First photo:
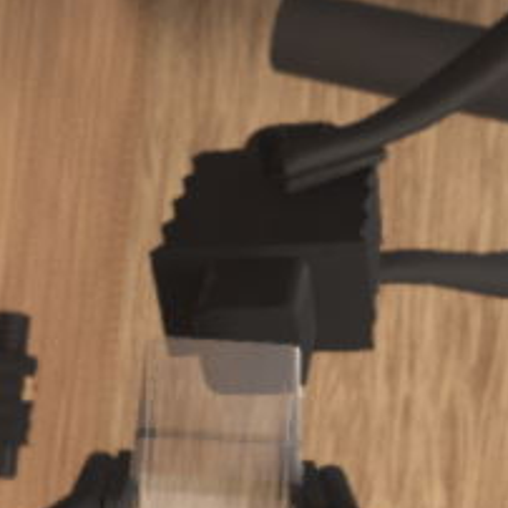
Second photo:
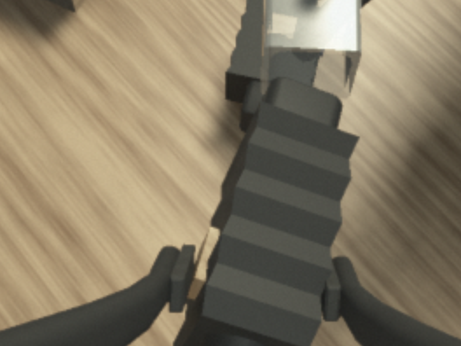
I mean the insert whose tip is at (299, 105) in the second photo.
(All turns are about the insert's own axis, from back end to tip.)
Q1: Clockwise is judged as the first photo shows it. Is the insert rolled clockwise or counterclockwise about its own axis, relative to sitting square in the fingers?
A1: counterclockwise
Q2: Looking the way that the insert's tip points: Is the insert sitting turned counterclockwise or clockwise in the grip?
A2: clockwise
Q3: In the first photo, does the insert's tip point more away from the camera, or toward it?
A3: toward
